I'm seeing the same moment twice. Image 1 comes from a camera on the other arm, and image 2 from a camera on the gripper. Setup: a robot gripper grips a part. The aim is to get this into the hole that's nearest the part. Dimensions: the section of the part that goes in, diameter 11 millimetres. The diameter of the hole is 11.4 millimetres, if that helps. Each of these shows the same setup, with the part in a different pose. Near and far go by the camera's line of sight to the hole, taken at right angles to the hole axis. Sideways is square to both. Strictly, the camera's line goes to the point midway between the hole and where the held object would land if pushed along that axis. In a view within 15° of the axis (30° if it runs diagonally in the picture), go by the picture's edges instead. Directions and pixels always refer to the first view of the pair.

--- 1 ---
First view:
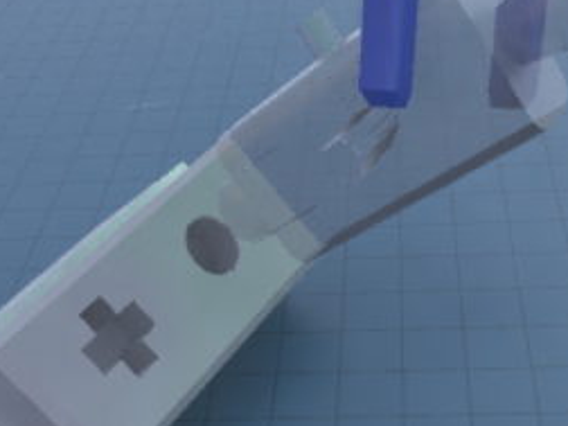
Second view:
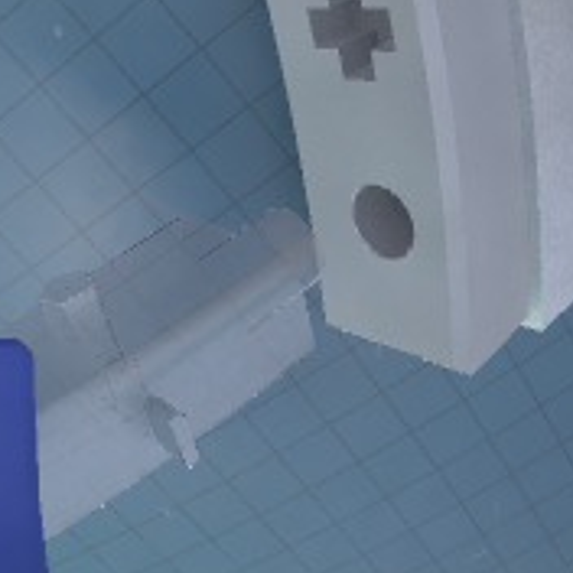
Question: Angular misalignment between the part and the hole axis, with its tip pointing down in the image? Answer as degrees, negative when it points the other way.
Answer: -4

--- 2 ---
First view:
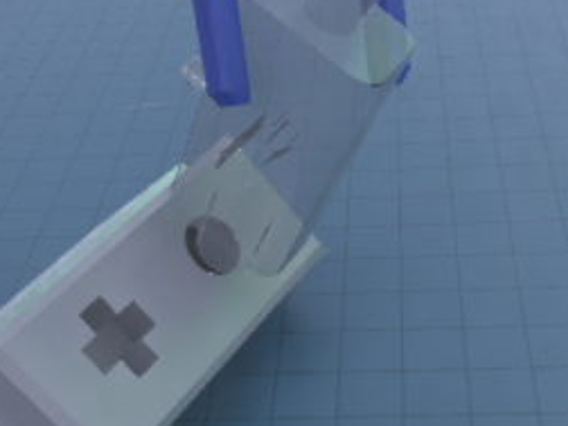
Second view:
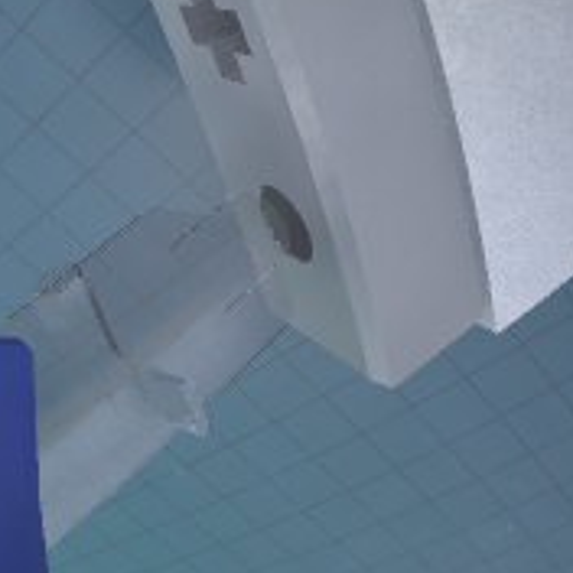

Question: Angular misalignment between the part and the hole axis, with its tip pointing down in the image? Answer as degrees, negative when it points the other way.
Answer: 18

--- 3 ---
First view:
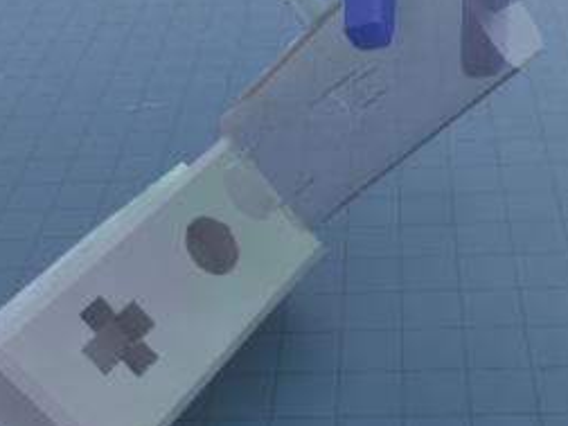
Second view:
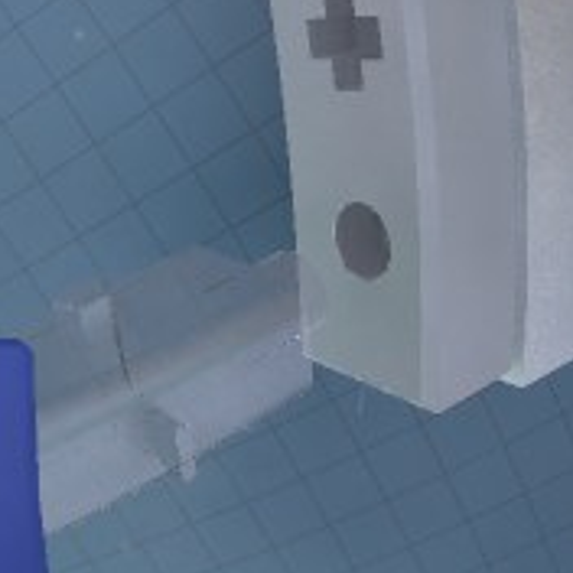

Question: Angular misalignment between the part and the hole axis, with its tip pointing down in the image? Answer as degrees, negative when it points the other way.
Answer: 1

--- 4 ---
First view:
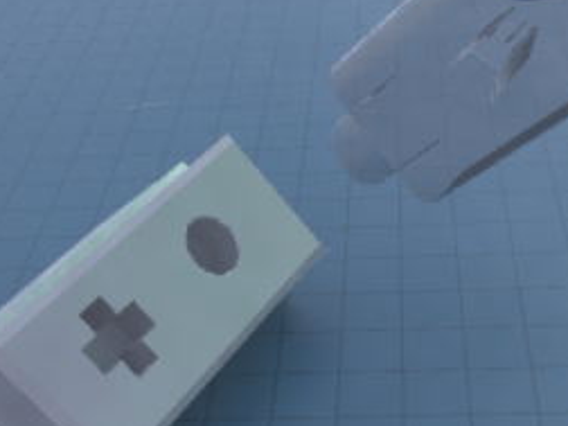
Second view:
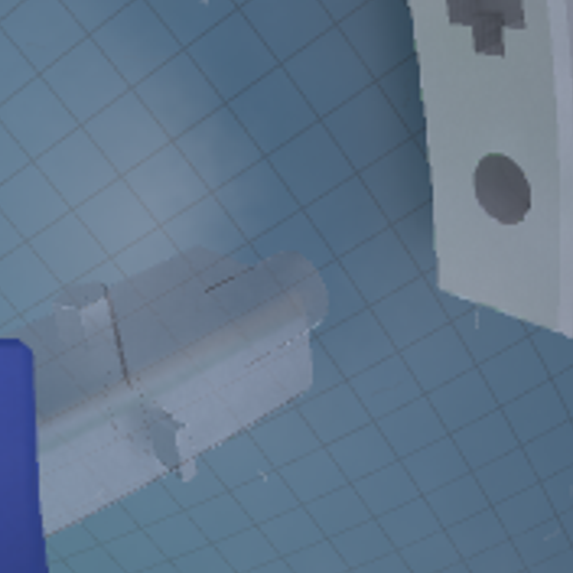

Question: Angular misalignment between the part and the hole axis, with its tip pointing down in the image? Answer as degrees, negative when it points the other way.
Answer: 0
